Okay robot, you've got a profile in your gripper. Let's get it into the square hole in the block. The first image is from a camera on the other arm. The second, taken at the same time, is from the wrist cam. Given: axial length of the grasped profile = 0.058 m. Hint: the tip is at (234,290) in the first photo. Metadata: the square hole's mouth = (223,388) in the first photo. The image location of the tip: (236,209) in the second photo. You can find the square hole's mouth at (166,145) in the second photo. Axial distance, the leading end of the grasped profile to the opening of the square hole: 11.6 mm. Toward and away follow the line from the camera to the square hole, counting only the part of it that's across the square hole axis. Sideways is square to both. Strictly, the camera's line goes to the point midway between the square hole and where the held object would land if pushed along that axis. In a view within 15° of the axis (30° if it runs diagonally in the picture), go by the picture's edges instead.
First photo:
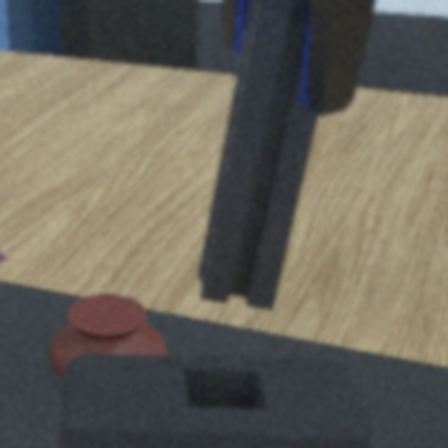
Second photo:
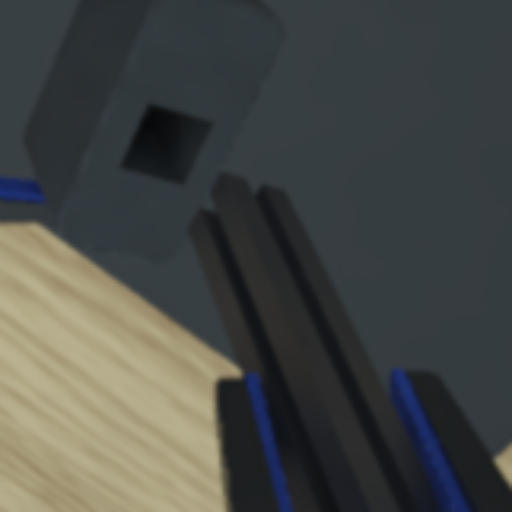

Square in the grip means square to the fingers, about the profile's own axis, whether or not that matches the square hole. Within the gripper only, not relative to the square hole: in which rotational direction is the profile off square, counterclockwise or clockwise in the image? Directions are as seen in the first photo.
Clockwise

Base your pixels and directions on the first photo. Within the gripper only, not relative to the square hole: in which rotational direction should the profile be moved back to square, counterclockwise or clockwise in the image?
Counterclockwise

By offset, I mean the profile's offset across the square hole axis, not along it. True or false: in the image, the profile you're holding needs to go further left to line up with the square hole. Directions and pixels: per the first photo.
True

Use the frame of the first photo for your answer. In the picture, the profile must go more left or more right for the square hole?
More left

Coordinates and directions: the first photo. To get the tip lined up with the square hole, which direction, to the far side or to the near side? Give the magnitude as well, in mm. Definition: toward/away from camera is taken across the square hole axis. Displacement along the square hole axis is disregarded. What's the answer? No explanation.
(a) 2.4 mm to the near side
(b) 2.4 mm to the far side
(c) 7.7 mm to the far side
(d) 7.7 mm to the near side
d

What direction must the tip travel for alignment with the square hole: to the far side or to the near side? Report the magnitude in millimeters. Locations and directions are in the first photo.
near side, 7.7 mm

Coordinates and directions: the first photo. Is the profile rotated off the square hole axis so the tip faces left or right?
left
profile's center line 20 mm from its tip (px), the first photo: (262,157)
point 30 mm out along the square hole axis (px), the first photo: (235,184)
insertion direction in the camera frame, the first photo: [0.02, 0.93, 0.37]
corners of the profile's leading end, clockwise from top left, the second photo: (222,171), (285,190), (249,245), (187,228)
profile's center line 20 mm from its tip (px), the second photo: (281,313)
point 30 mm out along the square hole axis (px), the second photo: (239,264)
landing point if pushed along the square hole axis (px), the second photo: (208,167)
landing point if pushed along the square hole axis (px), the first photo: (229,362)

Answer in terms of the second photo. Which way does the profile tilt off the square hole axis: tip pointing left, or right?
right

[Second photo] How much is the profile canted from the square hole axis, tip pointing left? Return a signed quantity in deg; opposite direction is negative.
-6.4

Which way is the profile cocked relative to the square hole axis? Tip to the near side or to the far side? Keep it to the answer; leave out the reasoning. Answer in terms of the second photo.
near side

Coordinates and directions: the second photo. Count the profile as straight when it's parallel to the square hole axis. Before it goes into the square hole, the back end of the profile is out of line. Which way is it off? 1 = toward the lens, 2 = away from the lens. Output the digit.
2

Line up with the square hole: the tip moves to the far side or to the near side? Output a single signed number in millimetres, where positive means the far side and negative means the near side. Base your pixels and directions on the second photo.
-7.0

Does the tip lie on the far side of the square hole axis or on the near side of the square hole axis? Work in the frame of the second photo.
far side
